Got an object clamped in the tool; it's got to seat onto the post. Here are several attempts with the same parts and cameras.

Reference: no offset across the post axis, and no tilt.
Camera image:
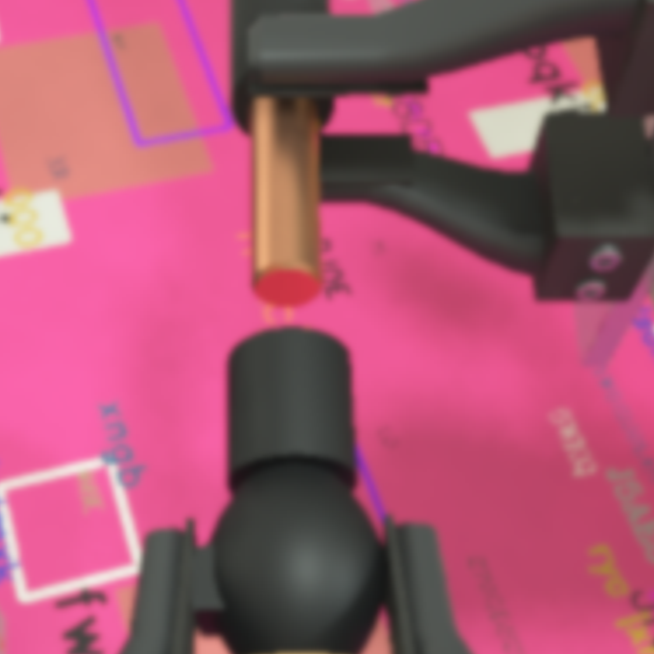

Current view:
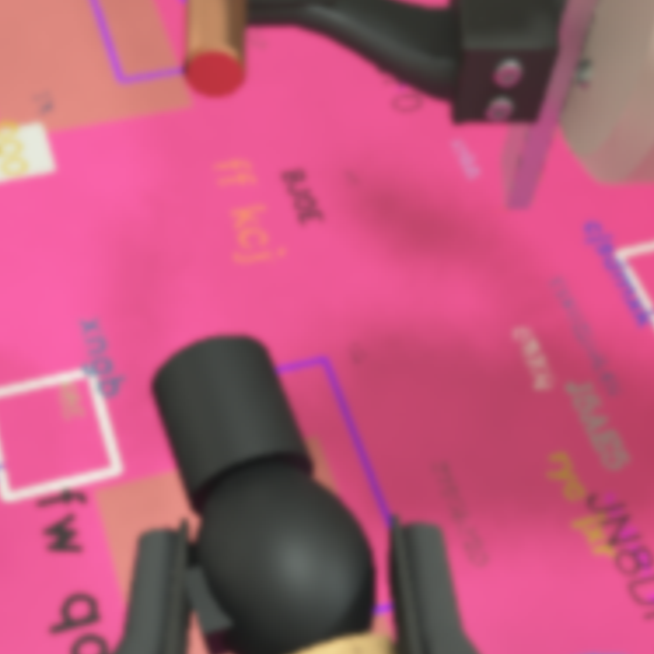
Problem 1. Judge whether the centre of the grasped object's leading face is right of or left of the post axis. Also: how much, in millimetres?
0 mm

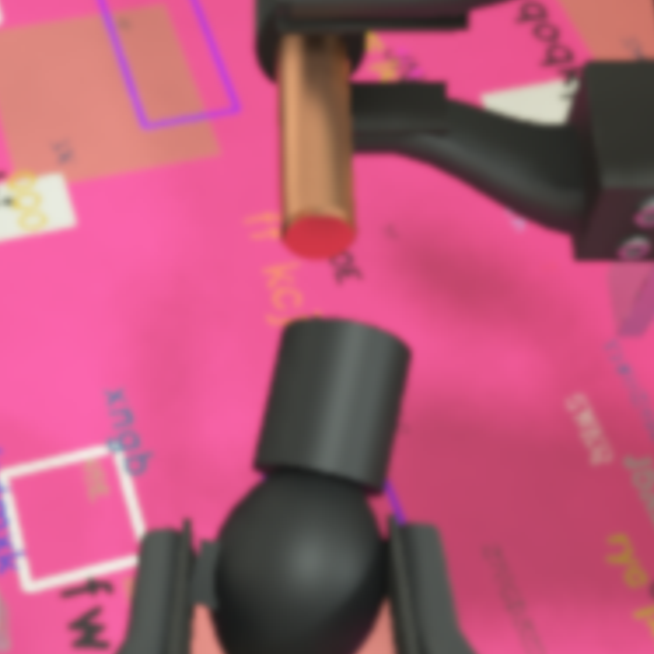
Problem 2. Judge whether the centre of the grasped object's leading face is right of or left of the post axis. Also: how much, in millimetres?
right, 3 mm

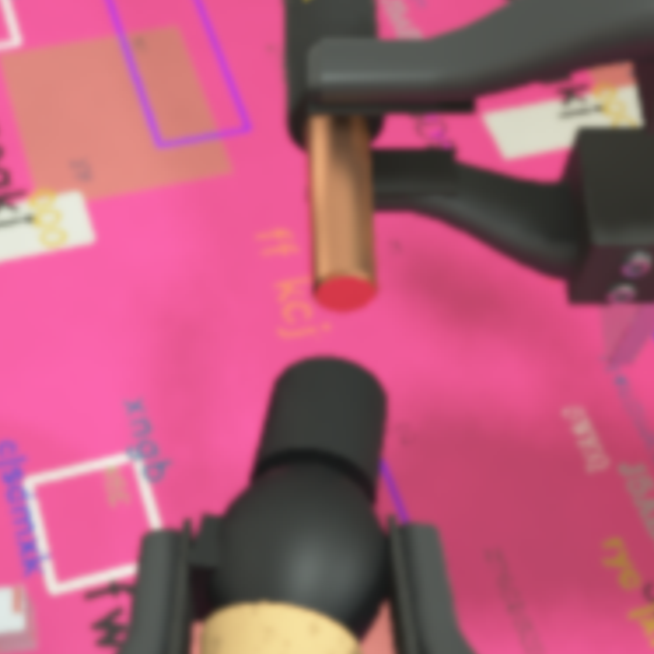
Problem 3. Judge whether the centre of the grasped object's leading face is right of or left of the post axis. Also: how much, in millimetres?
left, 3 mm
